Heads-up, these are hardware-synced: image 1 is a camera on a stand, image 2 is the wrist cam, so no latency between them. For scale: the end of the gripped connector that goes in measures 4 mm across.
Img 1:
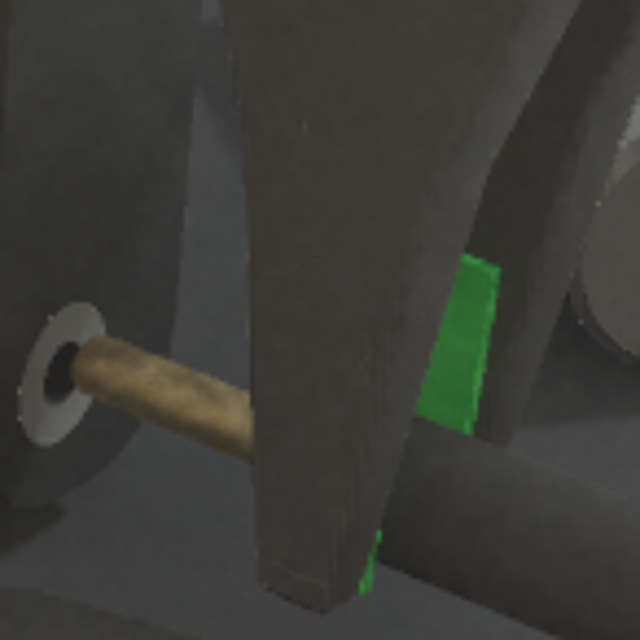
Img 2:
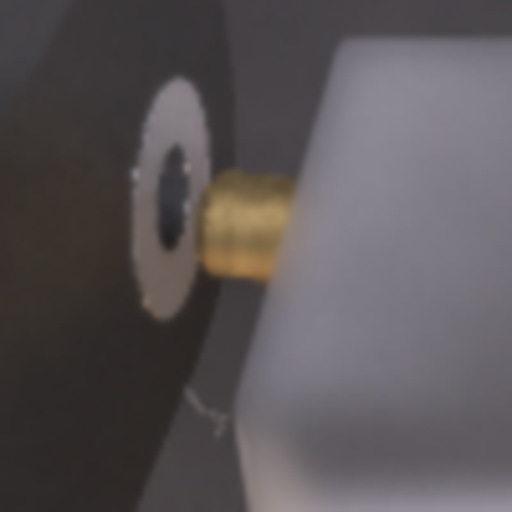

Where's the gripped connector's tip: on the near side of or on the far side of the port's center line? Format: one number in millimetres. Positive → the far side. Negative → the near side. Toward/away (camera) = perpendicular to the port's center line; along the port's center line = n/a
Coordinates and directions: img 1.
-1
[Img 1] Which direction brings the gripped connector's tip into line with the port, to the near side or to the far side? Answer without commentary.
Far side
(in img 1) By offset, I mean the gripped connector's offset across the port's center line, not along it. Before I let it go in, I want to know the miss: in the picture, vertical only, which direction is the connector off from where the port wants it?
Up
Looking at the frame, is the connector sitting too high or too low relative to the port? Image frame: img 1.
Too high
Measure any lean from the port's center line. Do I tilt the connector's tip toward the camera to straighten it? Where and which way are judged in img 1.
Yes.
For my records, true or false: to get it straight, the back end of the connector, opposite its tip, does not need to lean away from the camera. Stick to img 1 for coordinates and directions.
False
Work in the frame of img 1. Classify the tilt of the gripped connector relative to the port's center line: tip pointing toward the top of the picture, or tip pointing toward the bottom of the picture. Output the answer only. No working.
Up
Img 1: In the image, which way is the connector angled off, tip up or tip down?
Tip up
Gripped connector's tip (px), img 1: (86, 361)
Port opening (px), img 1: (62, 373)
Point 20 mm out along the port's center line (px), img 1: (333, 469)
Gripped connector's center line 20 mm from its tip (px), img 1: (342, 466)
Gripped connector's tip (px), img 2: (203, 219)
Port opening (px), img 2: (172, 198)
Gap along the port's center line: 2 mm
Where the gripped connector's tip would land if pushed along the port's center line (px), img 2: (161, 218)
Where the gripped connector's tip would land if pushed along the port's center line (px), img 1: (64, 353)
